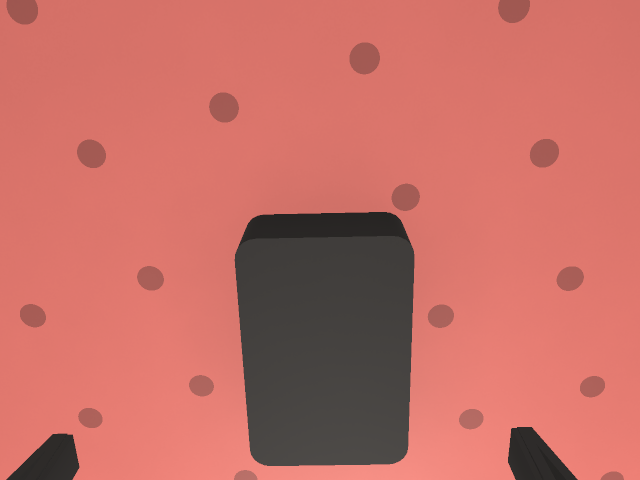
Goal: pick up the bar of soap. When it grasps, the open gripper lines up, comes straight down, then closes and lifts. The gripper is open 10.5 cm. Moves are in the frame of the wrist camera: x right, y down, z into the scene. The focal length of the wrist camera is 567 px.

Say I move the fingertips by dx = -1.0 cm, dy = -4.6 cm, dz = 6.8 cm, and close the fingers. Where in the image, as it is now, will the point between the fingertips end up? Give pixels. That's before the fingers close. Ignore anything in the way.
(272, 250)

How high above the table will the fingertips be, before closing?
1.0 cm

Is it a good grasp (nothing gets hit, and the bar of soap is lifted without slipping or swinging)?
Yes.

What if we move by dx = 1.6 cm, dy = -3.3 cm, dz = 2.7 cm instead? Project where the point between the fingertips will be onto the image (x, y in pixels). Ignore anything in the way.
(351, 299)

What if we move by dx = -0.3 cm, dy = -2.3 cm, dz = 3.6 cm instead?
(288, 327)

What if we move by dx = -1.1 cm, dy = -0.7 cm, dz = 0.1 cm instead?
(245, 418)

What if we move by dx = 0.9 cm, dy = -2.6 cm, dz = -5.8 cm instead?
(337, 415)

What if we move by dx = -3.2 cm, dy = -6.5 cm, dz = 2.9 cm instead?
(187, 190)

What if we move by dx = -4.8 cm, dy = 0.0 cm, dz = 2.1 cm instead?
(122, 420)
